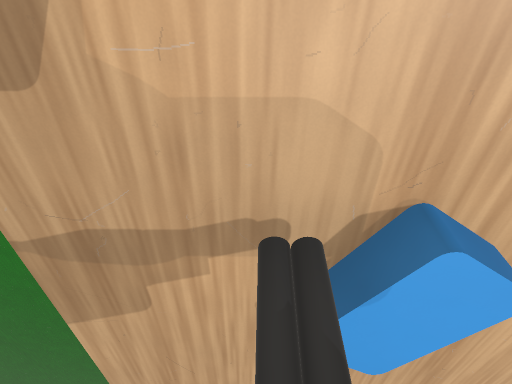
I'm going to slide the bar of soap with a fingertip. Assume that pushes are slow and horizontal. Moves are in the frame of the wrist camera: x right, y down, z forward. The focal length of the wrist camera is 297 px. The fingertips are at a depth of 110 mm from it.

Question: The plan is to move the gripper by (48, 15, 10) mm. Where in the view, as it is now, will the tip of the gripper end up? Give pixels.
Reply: (406, 279)

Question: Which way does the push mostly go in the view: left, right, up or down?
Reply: right

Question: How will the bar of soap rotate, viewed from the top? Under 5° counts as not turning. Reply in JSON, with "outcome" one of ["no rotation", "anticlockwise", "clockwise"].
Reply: {"outcome": "clockwise"}
